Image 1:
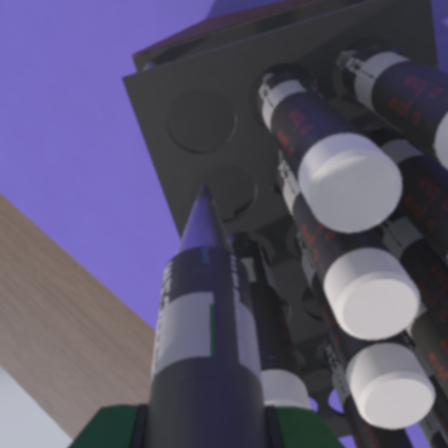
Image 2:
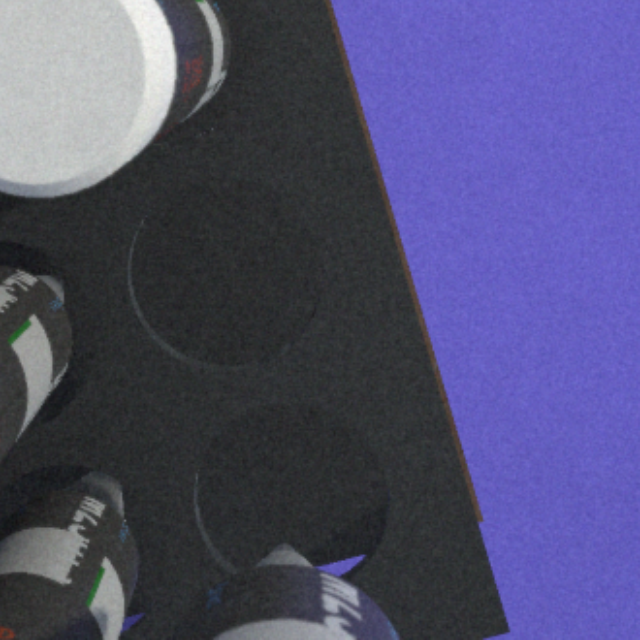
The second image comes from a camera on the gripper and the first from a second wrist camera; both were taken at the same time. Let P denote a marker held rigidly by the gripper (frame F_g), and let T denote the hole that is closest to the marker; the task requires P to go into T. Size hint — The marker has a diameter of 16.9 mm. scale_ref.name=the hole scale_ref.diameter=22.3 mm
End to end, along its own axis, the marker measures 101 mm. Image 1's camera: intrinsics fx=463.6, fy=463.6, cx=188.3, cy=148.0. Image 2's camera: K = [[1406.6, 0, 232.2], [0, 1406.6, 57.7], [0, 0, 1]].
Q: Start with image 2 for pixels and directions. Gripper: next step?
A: Swing the marker's tail end 6 degrees away from the viewer, pivoting on its leading end. Move the marker 7 mm away from the viewer. Then push it straight in.
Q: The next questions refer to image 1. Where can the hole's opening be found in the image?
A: (201, 122)
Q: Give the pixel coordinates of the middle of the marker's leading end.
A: (204, 186)
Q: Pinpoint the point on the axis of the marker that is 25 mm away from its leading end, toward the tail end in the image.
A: (205, 249)
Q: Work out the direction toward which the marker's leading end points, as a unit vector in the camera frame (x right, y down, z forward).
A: [0.03, -0.46, 0.89]
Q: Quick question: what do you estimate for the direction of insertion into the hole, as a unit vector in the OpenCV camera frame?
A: [-0.01, -0.36, 0.93]
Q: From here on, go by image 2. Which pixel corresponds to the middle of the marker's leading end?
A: (284, 553)
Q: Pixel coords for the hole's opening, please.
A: (291, 500)
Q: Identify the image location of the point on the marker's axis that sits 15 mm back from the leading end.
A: (284, 604)
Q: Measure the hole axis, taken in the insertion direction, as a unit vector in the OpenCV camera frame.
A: [0.07, -0.03, 1.00]
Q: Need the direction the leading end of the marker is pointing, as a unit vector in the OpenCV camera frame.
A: [0.03, 0.08, 1.00]
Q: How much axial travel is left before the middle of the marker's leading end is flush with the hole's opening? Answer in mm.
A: 33 mm
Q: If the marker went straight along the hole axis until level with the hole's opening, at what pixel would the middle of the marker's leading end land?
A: (293, 441)
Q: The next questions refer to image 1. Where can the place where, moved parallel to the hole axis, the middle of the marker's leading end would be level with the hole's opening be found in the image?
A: (200, 142)
